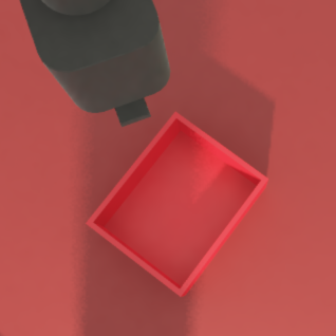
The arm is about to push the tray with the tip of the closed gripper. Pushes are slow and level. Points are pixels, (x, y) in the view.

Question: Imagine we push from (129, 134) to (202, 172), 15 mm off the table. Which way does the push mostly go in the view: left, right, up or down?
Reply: right

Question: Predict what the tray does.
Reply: It slides, and turns clockwise by about 30° (seen from above).
